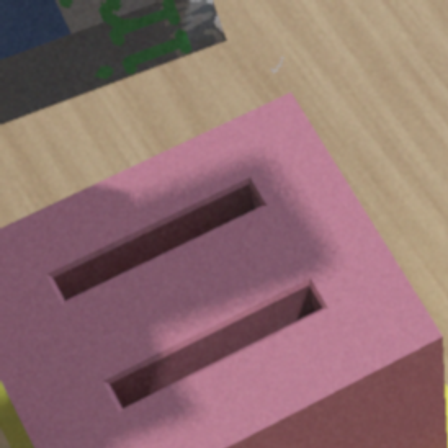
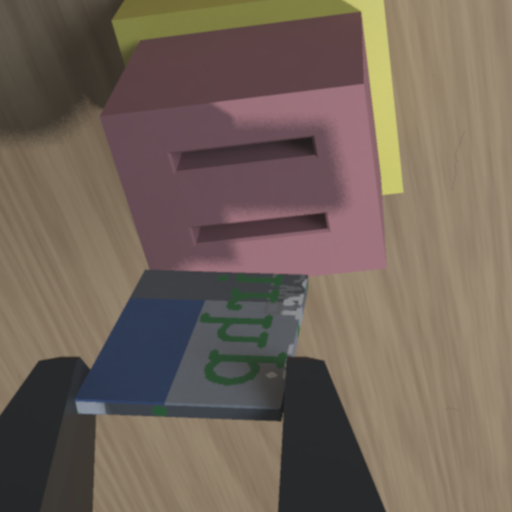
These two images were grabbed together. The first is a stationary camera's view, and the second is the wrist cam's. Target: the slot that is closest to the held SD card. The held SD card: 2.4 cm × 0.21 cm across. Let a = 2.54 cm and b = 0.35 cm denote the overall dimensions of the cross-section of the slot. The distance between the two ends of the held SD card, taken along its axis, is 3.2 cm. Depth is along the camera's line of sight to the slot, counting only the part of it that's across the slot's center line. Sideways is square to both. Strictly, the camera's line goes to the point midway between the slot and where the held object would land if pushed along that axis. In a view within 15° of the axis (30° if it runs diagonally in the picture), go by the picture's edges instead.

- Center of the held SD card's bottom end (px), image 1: [109, 77]
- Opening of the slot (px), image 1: [157, 239]
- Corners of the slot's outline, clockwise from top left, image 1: [51, 275], [248, 181], [261, 204], [64, 299]
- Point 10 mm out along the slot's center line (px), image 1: [142, 197]
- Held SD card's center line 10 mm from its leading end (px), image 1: [77, 9]
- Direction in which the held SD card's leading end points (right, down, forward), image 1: [0.07, 0.46, 0.88]
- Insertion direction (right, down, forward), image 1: [-0.02, 0.39, 0.92]
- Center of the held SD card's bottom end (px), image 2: [226, 277]
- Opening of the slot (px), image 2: [242, 155]
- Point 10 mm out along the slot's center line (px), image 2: [237, 182]
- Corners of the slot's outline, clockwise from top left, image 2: [170, 154], [312, 138], [315, 156], [175, 172]
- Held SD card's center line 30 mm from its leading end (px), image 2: [181, 400]
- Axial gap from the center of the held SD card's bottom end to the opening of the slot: 35.4 mm
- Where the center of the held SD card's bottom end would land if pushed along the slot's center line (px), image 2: [249, 164]
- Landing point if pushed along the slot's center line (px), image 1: [170, 248]
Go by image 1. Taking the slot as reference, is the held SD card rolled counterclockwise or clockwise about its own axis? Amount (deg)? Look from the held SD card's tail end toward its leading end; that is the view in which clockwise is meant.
Clockwise, 7 degrees
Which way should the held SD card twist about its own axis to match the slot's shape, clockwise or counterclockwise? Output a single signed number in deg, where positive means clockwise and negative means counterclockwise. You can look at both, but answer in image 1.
-7
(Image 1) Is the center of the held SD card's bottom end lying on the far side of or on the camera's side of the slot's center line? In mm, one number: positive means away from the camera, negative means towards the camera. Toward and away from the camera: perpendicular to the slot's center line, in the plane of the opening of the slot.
-1.7
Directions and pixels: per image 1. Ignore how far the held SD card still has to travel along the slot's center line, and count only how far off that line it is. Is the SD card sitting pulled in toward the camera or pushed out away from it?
Pulled in toward the camera, 1.7 mm.
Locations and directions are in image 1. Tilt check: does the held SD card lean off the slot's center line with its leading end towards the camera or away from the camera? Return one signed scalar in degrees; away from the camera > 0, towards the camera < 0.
-6
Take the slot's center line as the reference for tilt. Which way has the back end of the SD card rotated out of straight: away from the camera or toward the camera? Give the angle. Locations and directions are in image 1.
Away from the camera, 6°
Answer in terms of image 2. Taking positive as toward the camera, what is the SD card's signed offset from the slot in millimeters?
-1.4 mm
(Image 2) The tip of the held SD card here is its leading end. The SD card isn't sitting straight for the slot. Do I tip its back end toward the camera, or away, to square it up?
Away
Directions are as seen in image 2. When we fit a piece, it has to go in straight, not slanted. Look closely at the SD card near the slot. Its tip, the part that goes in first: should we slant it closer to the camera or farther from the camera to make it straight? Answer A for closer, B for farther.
A
